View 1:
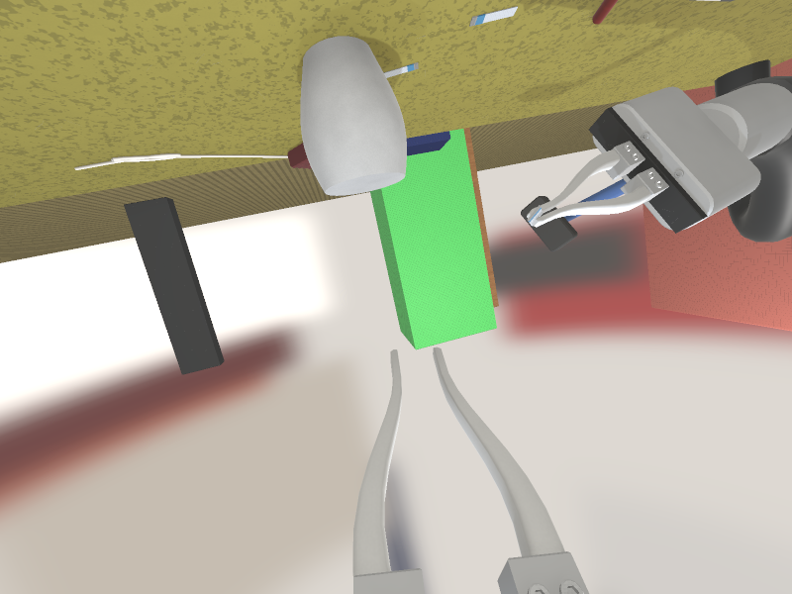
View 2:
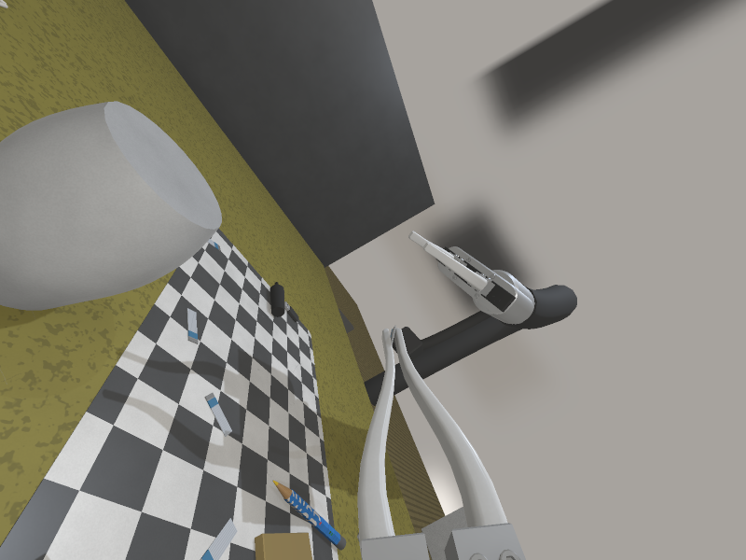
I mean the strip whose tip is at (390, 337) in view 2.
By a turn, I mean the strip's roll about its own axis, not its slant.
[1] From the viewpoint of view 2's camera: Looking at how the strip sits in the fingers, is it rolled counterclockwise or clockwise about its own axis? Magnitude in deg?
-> clockwise, 17°

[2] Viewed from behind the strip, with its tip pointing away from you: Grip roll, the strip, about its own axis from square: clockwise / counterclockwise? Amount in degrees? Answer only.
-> clockwise, 17°

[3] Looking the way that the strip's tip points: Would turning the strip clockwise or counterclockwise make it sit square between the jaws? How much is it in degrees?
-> counterclockwise, 17°

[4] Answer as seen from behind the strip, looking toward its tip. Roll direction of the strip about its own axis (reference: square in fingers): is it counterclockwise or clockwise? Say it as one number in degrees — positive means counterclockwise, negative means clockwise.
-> -17
